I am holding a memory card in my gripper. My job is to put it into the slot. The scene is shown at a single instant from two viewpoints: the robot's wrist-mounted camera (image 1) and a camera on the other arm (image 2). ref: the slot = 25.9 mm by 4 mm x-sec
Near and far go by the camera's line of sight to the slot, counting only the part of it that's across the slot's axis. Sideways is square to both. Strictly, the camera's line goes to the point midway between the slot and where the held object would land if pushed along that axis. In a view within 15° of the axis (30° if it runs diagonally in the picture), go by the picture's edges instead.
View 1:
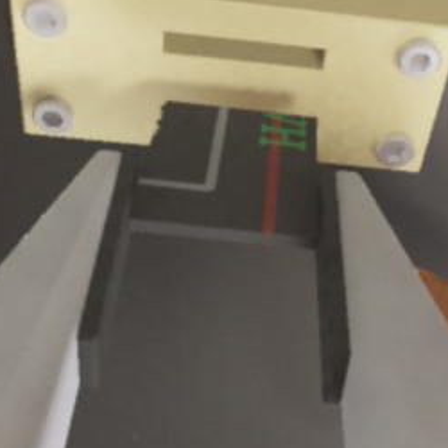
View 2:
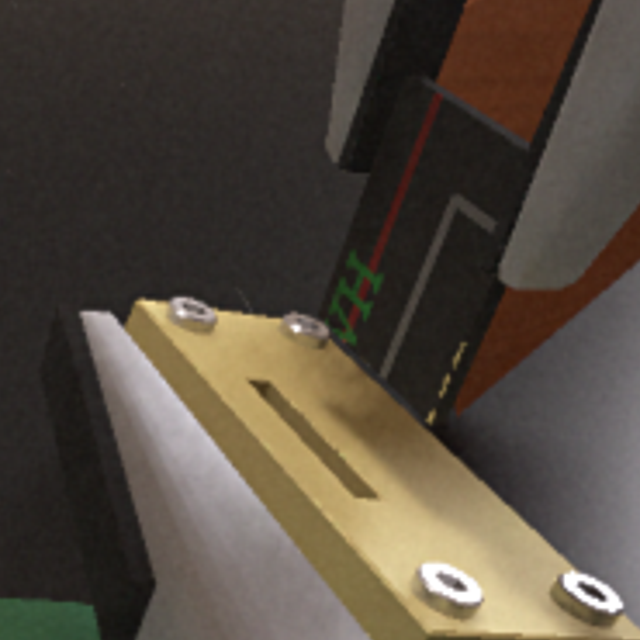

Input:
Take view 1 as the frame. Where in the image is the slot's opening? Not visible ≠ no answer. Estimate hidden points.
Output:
(243, 51)
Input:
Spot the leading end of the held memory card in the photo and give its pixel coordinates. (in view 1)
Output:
(240, 113)
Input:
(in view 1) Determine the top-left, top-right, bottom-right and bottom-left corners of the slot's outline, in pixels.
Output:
(162, 31), (326, 49), (322, 70), (161, 53)
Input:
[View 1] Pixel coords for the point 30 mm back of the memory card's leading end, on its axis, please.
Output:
(223, 225)
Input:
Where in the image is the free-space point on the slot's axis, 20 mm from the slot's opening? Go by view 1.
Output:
(237, 130)
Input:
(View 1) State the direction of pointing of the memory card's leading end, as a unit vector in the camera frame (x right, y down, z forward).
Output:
[0.02, -0.59, 0.80]
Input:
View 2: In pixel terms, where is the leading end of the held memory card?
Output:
(377, 367)
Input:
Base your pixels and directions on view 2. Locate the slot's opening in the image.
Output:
(310, 435)
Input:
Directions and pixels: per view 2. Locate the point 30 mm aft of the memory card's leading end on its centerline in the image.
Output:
(472, 132)
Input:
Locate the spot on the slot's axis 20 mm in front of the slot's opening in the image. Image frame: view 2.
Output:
(384, 290)
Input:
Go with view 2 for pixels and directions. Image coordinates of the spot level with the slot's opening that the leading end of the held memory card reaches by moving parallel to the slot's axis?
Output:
(340, 437)
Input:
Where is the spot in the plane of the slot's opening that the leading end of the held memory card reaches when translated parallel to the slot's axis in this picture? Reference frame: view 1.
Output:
(242, 75)
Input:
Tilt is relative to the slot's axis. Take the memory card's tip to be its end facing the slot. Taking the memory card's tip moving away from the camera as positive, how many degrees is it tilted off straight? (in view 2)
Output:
8°
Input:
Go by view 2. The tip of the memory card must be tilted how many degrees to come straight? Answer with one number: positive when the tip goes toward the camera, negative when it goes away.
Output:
+8°
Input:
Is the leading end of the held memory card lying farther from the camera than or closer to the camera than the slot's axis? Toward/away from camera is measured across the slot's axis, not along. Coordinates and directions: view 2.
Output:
Farther
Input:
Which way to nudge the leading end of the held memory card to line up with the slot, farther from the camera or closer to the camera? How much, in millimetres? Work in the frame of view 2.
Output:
Closer, 3.3 mm
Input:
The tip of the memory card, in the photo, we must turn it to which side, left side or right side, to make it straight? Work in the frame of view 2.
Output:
left
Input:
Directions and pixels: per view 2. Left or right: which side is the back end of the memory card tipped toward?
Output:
Left
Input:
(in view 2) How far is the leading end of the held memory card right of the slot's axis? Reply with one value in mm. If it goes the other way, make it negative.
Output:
3.2
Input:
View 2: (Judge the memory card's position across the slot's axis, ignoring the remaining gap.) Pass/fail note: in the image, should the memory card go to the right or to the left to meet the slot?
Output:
To the left
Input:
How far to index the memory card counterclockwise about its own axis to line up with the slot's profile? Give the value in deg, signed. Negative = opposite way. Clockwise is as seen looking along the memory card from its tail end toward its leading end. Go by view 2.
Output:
-1
